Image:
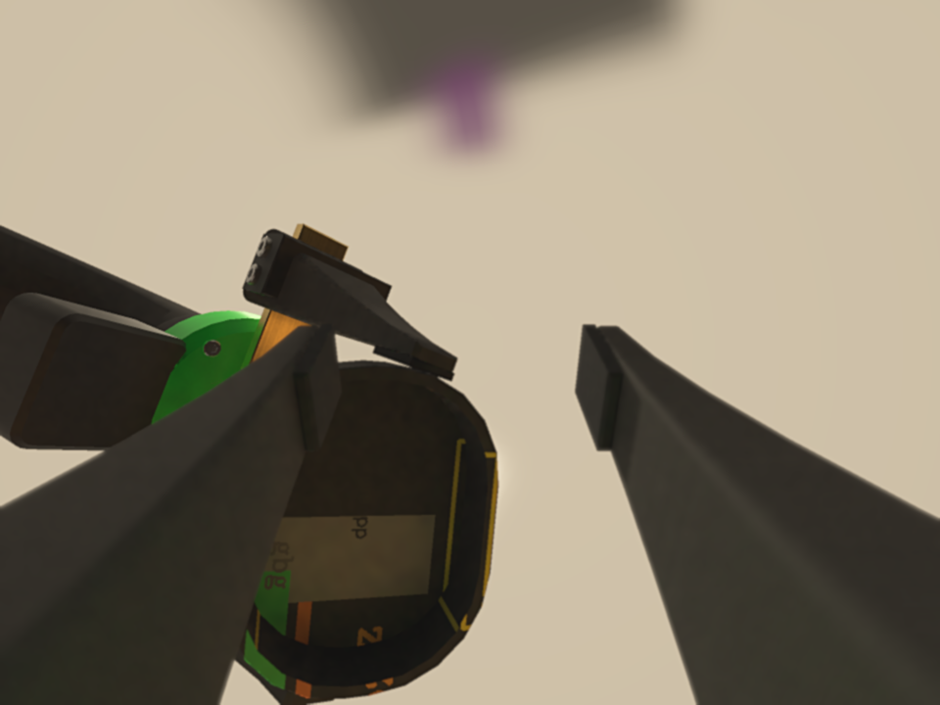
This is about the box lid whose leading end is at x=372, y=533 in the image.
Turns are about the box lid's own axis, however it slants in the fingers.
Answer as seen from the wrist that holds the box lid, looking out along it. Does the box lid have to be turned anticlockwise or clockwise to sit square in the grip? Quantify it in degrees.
15° anticlockwise
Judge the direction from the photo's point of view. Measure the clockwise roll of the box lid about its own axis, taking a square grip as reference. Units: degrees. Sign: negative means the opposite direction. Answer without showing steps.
-15
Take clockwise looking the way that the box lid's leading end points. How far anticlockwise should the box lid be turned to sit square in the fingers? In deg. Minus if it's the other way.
15
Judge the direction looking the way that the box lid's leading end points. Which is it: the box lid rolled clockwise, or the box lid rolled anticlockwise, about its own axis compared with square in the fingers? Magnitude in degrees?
15° clockwise
